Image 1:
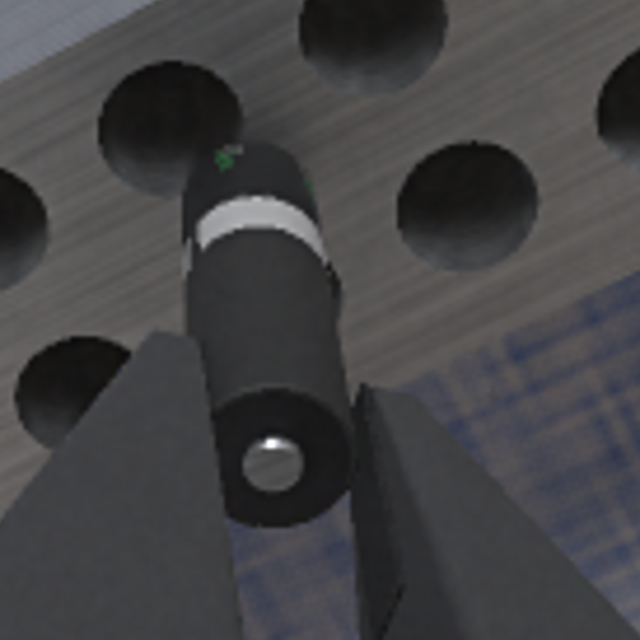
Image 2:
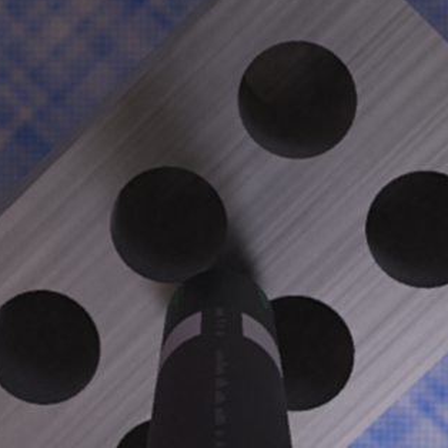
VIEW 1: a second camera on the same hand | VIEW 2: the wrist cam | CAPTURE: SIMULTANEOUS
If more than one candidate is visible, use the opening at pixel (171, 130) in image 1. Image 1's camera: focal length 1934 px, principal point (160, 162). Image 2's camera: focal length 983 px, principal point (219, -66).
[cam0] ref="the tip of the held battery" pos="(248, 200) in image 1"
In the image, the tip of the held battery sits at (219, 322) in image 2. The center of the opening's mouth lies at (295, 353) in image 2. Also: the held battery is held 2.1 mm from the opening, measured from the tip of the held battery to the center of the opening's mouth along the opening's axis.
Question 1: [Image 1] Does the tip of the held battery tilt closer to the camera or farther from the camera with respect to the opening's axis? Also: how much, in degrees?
closer, 1 deg
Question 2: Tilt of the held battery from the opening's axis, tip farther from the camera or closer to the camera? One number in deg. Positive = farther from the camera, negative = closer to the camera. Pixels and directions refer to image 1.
-1
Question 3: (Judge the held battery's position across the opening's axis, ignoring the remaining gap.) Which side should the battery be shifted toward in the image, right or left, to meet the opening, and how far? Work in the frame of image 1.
Left, 7 mm
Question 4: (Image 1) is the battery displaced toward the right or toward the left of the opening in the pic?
toward the right
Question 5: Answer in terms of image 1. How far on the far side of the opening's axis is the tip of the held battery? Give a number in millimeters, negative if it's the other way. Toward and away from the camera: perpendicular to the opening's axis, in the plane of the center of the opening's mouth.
9
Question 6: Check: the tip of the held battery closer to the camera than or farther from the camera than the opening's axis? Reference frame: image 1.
farther
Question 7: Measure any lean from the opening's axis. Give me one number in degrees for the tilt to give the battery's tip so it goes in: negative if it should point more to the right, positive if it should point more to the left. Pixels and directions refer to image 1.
+3°
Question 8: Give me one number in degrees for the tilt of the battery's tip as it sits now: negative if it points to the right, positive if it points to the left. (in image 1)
-3°
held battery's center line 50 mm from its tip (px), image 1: (273, 460)
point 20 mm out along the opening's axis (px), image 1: (183, 208)
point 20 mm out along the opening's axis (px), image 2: (301, 435)
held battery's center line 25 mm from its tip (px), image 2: (219, 416)
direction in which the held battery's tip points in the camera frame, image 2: [0.00, 0.00, 1.00]
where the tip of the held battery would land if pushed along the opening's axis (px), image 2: (220, 316)
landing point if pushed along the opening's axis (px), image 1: (246, 193)
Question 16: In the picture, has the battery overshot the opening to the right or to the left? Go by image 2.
It has overshot to the left.
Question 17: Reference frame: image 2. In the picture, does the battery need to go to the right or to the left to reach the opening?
It needs to go to the right.
